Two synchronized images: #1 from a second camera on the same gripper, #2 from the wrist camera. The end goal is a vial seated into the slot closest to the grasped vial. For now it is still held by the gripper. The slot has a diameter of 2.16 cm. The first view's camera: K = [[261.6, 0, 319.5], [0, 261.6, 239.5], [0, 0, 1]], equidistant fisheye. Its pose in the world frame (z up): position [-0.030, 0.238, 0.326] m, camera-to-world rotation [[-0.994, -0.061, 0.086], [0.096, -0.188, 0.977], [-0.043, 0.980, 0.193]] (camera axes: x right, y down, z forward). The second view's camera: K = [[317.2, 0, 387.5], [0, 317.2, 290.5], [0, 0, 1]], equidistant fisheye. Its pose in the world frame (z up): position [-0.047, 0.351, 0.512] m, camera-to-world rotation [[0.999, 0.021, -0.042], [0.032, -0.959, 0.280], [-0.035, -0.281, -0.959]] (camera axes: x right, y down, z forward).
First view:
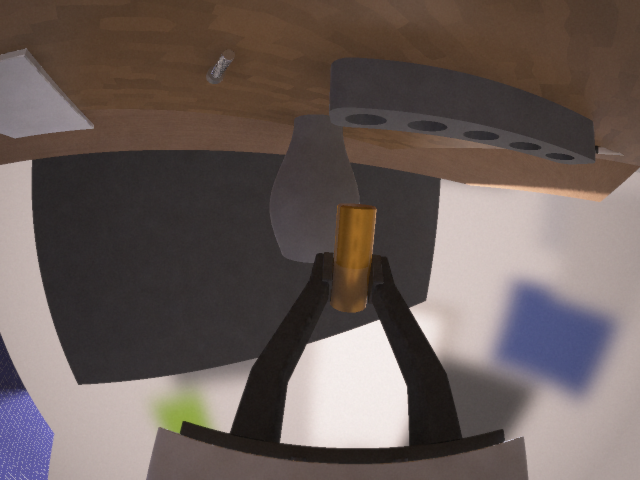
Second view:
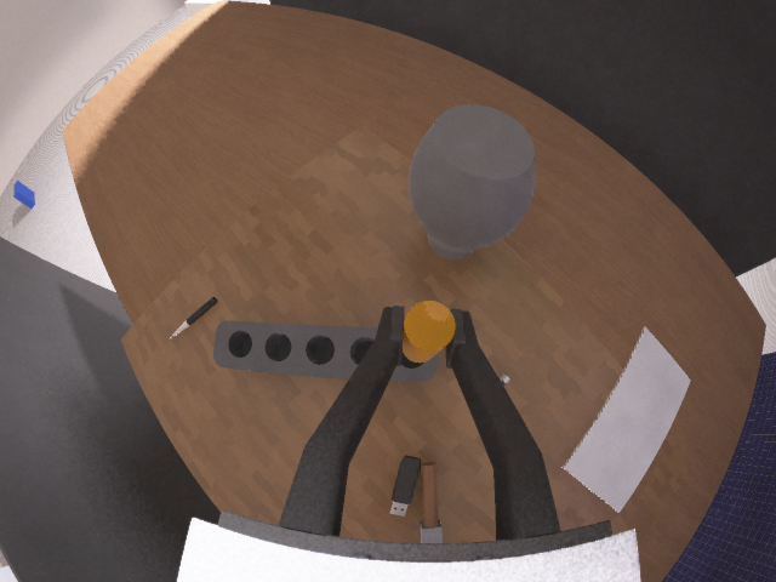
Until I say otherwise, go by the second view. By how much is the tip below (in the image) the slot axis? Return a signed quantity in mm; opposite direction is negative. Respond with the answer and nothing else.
-0.5
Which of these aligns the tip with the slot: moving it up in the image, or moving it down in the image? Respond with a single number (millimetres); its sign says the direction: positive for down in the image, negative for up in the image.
0.5
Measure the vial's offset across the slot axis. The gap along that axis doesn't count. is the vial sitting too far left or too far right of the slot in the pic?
too far right
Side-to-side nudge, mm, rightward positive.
-2.6 mm
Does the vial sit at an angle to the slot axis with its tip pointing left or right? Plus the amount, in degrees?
Left, 1°
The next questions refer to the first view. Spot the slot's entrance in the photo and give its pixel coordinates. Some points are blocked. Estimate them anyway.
(365, 120)
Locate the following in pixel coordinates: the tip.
(357, 205)
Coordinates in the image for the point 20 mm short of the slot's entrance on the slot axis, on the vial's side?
(364, 157)
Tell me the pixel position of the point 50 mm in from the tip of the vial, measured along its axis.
(349, 295)
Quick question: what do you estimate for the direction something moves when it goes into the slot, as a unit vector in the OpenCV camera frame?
[0.04, -0.98, -0.19]
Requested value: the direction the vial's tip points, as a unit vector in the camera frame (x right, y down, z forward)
[0.05, -0.97, -0.22]
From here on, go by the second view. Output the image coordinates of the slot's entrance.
(411, 353)
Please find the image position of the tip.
(419, 345)
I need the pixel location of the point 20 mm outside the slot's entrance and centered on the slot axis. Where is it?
(412, 350)
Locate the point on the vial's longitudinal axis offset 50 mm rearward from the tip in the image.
(428, 328)
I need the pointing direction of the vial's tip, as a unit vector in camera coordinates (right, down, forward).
[0.02, 0.31, 0.95]
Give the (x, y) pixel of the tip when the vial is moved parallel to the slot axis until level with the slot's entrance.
(415, 352)
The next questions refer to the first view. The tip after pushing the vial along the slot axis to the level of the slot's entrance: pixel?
(360, 119)
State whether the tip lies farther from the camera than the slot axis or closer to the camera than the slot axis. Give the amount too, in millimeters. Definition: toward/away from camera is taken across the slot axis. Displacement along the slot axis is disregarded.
Farther, 0.5 mm
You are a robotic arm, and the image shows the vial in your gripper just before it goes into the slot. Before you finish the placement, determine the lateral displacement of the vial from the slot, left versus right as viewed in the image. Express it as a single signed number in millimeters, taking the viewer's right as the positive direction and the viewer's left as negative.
-2.6 mm
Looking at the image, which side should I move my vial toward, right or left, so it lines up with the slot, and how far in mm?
Right, 2.6 mm
